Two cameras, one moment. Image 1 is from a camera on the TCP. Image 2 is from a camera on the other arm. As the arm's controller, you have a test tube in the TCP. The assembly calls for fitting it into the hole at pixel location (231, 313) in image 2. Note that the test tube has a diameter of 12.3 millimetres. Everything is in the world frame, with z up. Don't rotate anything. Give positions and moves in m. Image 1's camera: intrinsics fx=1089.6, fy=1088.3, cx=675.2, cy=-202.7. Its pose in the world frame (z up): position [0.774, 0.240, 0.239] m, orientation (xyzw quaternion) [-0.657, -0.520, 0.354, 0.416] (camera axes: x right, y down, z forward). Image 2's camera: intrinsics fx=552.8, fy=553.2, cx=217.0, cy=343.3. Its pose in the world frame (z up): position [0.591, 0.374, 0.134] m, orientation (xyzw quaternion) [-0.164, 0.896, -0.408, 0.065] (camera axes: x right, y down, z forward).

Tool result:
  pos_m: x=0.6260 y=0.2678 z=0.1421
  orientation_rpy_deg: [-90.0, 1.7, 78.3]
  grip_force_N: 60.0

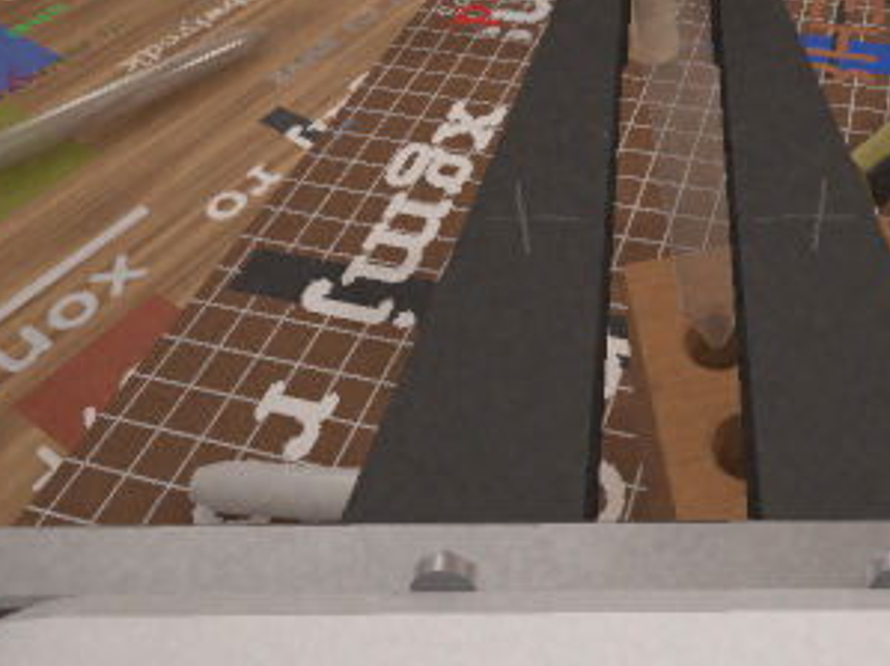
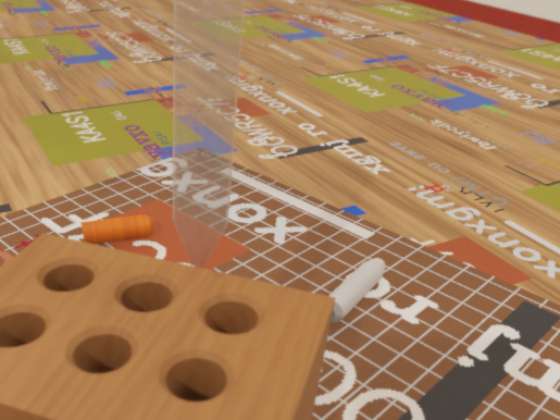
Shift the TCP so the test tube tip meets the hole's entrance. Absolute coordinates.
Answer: x=0.6167 y=0.2699 z=0.1318
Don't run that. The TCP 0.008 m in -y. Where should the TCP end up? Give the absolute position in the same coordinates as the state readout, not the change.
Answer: x=0.6260 y=0.2598 z=0.1421
